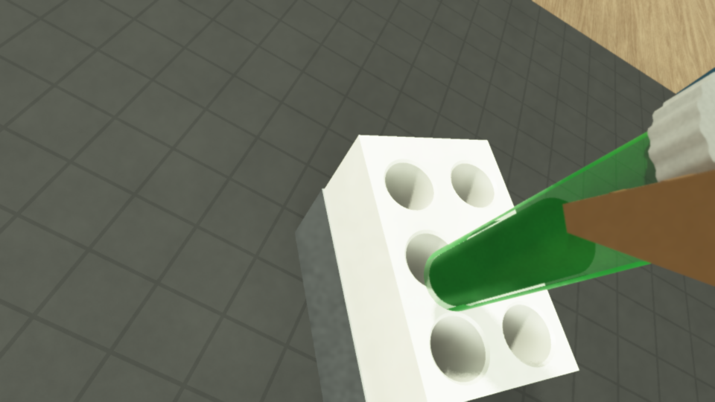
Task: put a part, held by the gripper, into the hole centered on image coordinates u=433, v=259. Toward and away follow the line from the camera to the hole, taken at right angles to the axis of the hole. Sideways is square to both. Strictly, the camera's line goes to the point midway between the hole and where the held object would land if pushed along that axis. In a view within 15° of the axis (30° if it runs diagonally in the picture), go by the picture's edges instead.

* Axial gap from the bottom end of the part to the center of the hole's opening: 23 mm
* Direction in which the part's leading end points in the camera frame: [-0.27, 0.35, 0.90]
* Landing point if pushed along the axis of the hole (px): (426, 293)
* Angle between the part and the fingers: 19°
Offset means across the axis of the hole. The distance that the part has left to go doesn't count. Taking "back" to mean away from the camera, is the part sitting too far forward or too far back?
too far forward
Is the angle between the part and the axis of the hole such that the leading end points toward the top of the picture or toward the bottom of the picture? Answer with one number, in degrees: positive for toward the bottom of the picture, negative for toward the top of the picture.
-3
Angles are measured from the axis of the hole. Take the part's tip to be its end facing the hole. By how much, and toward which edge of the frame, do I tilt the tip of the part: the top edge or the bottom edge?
3° toward the bottom edge
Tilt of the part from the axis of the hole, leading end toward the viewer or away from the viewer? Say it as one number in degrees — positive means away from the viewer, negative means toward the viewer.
9
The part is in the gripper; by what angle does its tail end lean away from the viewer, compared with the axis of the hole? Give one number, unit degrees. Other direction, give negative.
-9
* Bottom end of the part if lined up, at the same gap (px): (458, 242)
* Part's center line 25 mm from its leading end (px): (483, 266)
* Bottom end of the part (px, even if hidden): (452, 279)
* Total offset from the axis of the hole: 19 mm
